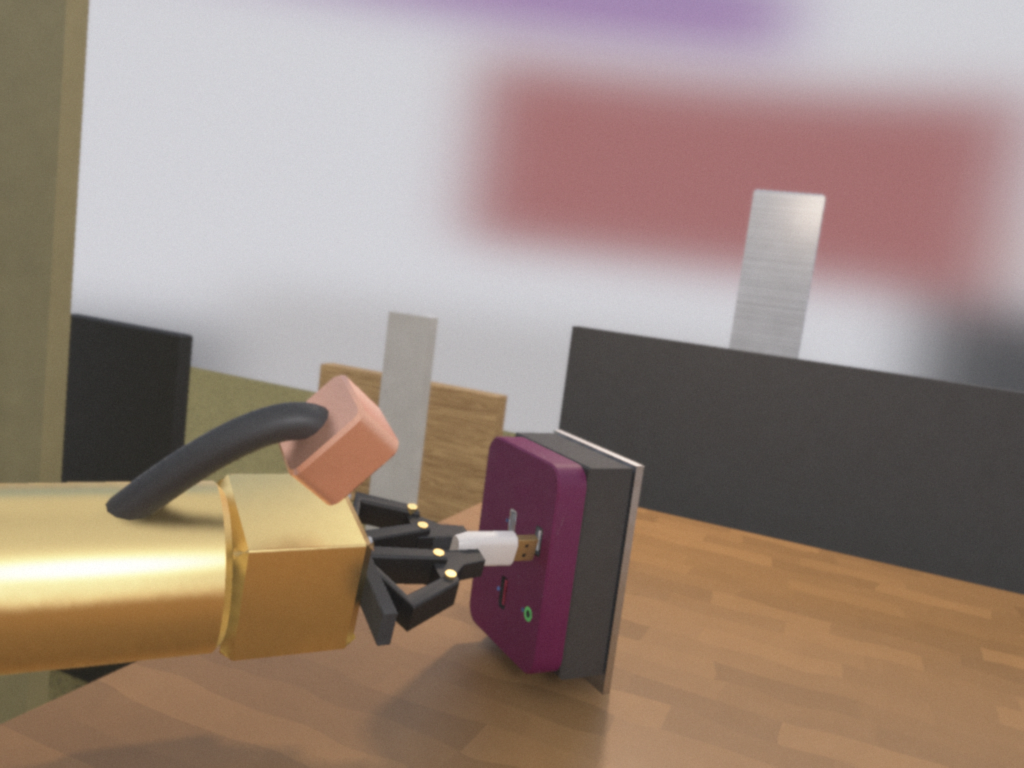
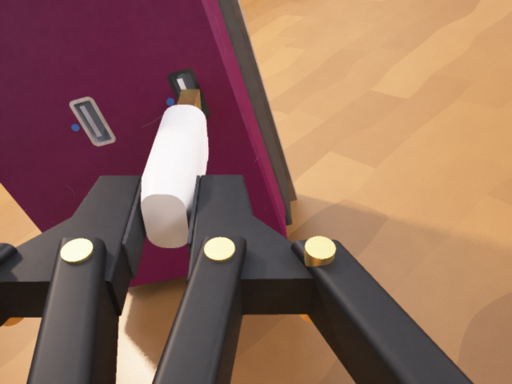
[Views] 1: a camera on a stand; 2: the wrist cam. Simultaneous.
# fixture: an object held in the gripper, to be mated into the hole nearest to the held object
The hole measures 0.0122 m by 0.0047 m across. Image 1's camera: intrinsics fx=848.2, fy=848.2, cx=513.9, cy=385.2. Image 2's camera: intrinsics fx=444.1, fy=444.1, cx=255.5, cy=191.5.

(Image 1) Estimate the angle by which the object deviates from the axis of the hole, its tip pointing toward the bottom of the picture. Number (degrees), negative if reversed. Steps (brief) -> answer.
Tip at (533, 547)
30 mm back along its center line: (477, 548)
If it were straight, that would be at (477, 549)
The difference has a component of 1.0 px toward the top of the picture
At about 2.2 px/mm, that's 1.0 / 2.2 = 0.5 mm
Its rear end leans asin(0.5 / 30) = 1° that way, so its tip points toward the bottom of the picture
Answer: +1

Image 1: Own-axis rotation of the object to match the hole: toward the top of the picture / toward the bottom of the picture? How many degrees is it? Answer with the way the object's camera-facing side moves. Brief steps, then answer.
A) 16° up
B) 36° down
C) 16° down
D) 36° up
Across its tip, its midline runs from (530, 557) to (537, 537)
Matched to the hole, that would run from (532, 559) to (535, 535)
So it's rolled about 16° toward the bottom of the picture
Answer: A

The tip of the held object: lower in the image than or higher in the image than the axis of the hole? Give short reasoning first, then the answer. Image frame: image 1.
Tip at (533, 547), hole at (537, 541)
Gap along the axis ≈ 1.6 mm
Pushed straight in, it lands at (536, 547)
Its miss has a component of 6.1 px toward the bottom of the picture
Scale that way ≈ 2.12 px/mm
Offset = 6.1 / 2.12 = 2.9 mm
Answer: Lower

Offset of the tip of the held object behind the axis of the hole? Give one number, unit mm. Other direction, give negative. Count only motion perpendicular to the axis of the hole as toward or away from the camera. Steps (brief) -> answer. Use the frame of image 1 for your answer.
Image 1: tip at (533, 547), hole at (537, 541)
Image 2: tip at (192, 110), hole at (189, 96)
Let g be the gap along the axis, d the offset away from image 1's camera, and s the offset downward in image 1
s ≈ 2.9 mm
In image 1 it looks 2.0 mm out along the axis: 0.87 g + 0.5 d = 2.0
In image 2 it looks 1.5 mm across the axis (right is positive): -0.59 d + 0.8 s = 1.5
Solving: g = 1.5 mm, d = 1.4 mm
Answer: +1.4
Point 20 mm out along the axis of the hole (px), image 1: (500, 542)
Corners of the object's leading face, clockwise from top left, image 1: (535, 534), (539, 539), (532, 560), (528, 555)
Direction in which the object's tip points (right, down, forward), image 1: [0.88, 0.07, 0.47]
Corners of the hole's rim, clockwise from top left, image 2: (171, 77), (189, 72), (206, 114), (189, 119)
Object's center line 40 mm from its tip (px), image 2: (167, 215)
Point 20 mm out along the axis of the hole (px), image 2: (179, 139)
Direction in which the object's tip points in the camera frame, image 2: [0.01, -0.63, 0.78]
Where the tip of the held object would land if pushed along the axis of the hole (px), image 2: (193, 107)
